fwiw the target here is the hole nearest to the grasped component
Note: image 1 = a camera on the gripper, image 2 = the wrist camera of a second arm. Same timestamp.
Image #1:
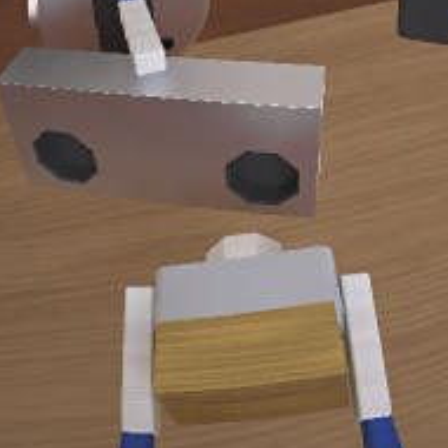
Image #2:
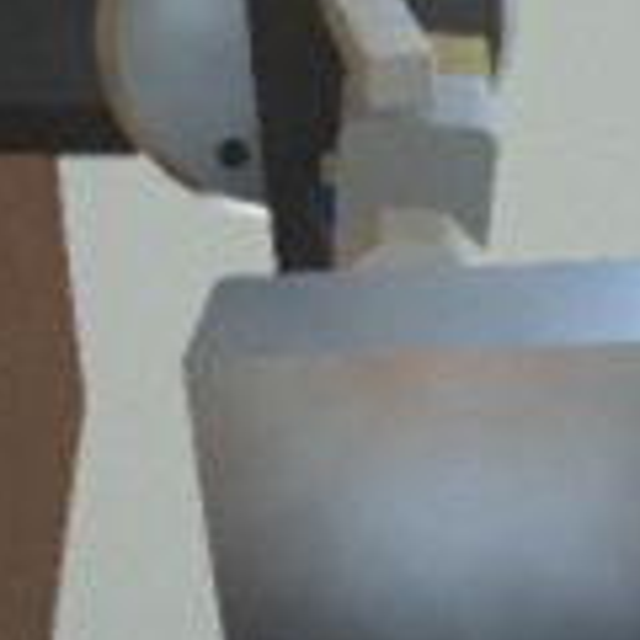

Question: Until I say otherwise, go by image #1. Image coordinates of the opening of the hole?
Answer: x=262, y=179
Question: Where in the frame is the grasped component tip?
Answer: x=246, y=255
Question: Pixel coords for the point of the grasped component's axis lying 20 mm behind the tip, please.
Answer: x=251, y=340
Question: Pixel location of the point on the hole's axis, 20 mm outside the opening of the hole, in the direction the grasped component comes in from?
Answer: x=249, y=245
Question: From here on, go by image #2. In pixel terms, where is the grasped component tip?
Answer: x=407, y=305
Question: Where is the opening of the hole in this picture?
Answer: x=383, y=417
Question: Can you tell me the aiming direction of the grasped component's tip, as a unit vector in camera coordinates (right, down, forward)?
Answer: [0.05, 0.46, -0.89]
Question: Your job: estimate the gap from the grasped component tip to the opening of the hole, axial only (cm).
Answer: 2.41
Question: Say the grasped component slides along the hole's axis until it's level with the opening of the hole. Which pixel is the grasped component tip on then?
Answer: x=403, y=416
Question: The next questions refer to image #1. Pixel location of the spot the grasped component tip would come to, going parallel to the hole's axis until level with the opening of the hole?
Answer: x=262, y=174
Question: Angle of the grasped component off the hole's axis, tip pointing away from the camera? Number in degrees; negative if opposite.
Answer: 2
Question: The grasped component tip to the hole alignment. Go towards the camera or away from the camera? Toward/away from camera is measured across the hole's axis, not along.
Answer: away
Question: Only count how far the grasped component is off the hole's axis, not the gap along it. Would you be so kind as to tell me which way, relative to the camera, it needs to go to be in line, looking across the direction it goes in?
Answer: Away from the camera
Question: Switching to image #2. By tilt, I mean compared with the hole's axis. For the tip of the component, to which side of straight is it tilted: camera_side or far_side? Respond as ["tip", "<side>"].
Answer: ["tip", "far_side"]
